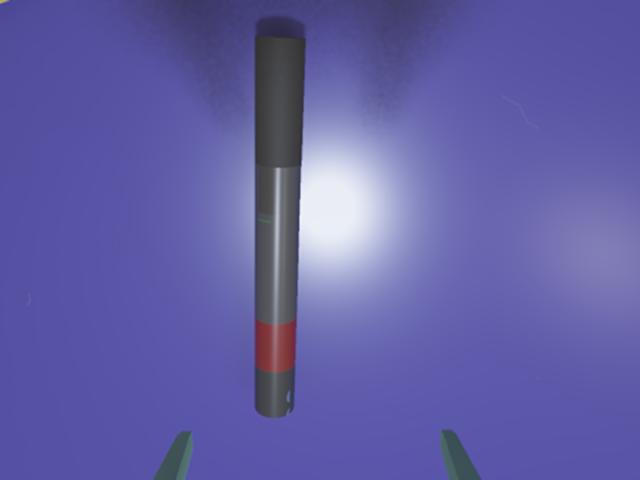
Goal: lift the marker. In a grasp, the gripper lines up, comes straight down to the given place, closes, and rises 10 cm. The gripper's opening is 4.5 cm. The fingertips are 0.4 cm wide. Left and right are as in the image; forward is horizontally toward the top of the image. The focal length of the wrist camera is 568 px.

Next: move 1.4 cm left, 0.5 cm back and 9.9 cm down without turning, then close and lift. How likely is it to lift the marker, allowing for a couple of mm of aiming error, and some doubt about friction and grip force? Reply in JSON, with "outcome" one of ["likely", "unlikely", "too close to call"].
{"outcome": "unlikely"}

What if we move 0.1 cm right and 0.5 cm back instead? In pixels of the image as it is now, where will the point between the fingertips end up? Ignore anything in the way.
(322, 459)
